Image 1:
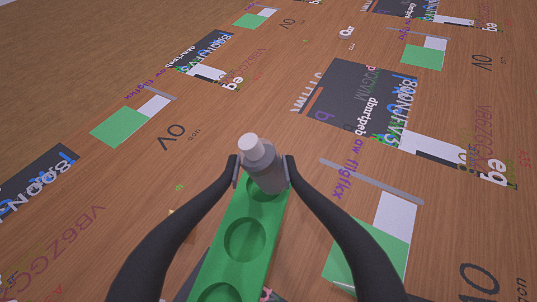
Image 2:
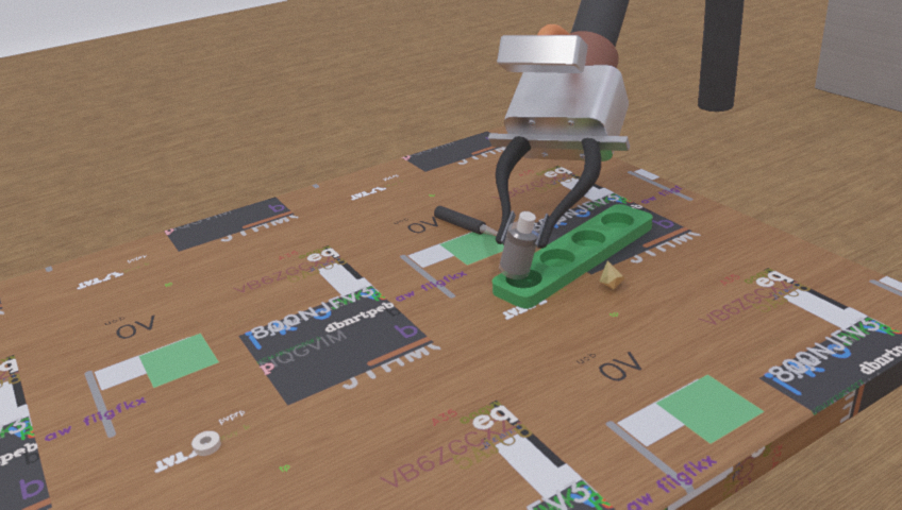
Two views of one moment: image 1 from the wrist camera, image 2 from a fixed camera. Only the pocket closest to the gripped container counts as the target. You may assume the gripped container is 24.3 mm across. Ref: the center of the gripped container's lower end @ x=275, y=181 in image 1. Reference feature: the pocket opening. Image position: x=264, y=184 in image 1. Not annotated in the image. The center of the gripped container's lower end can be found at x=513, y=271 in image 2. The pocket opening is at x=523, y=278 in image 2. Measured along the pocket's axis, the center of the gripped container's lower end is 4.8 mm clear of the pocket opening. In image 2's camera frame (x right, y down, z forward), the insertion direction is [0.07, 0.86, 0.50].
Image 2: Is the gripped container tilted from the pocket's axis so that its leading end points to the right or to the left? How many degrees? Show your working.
Leading end at x=513, y=271
50 mm back along its center line: x=526, y=220
If it were straight, that would be at x=511, y=215
The difference has a component of 15.1 px to the right
At about 1.32 px/mm, that's 15.1 / 1.32 = 11.4 mm
Its top leans asin(11.4 / 50) = 13° that way, so its leading end points to the left
=> 13° left
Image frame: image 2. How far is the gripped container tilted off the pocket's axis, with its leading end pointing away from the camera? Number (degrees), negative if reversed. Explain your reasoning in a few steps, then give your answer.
If it were straight, the gripped container would be seen about 58° from end-on
It's seen about 53° from end-on
Its top leans 58 - 53 = 5° nearer to the camera, so its leading end points further from the camera
=> 5
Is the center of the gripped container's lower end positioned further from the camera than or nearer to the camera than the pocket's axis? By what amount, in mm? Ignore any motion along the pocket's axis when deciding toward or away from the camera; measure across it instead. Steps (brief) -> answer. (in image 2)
Image 2: leading end at x=513, y=271, pocket at x=523, y=278
Image 1: leading end at x=275, y=181, pocket at x=264, y=184
Let g be the gap along the axis, d the offset away from image 2's camera, and s the offset to the right in image 2
s ≈ -8.1 mm
In image 2 it looks 5.7 mm out along the axis: 0.85 g + 0.53 d = 5.7
In image 1 it looks 1.0 mm out along the axis: 0.43 g - 0.88 d - 0.22 s = 1.0
Solving: g = 4.7 mm, d = 3.2 mm
=> 3.2 mm further
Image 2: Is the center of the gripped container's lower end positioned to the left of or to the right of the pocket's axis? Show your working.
Leading end at x=513, y=271, pocket at x=523, y=278
Gap along the axis ≈ 4.8 mm
Pushed straight in, it lands at x=513, y=276
Its miss has a component of 10.2 px to the left
Scale that way ≈ 1.26 px/mm
Offset = 10.2 / 1.26 = 8.1 mm
=> Left
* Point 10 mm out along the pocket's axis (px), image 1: x=263, y=178
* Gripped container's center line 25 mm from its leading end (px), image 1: x=264, y=165
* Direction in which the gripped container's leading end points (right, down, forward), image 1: [0.31, 0.53, 0.79]
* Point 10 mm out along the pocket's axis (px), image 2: x=523, y=267
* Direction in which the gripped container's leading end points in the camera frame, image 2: [-0.15, 0.79, 0.59]
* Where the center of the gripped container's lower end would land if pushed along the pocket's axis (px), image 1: x=275, y=183
